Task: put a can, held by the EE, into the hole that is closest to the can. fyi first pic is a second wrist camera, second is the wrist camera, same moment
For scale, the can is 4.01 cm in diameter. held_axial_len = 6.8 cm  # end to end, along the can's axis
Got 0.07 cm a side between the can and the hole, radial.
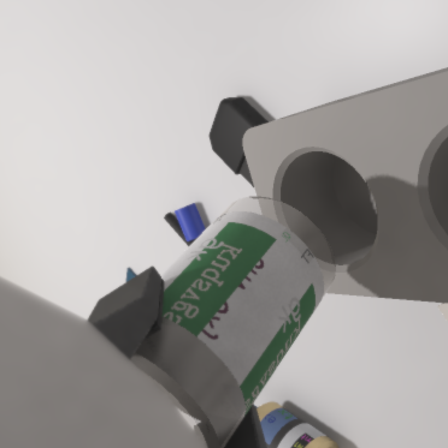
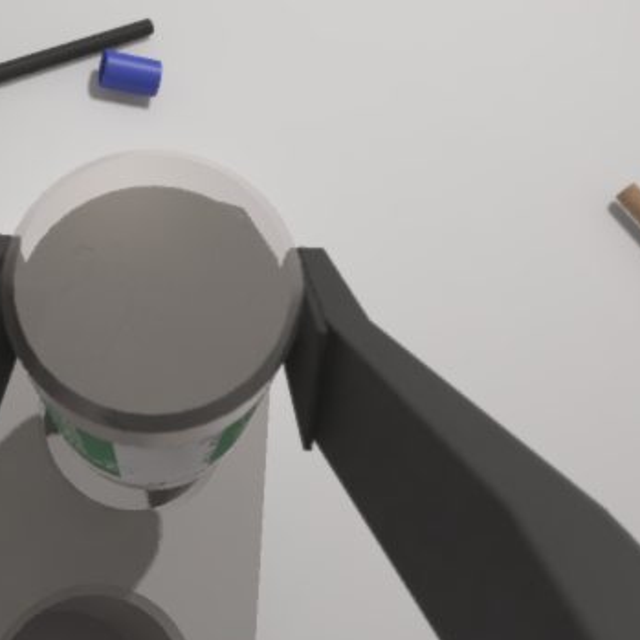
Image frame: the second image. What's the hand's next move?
Tilt the can's rear end 16.6° right and 7.9° up in the image, pivoting on its leading end. Move the can 0.0036 m right and 0.0028 m up in the image. Then slide it straight in.
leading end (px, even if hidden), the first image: (277, 246)
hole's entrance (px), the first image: (321, 211)
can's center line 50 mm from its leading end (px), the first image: (187, 358)
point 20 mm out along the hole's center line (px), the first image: (281, 230)
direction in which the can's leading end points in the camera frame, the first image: [0.58, -0.57, 0.59]
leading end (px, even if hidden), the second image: (152, 391)
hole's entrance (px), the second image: (134, 418)
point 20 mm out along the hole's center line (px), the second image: (160, 390)
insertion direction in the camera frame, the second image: [-0.36, 0.45, 0.82]
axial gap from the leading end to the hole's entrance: 0.0260 m
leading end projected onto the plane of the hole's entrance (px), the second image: (119, 428)
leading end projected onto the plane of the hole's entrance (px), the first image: (330, 219)

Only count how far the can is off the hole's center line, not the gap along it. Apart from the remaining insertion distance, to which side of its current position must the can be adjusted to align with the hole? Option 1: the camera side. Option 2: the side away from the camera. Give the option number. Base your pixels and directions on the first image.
2
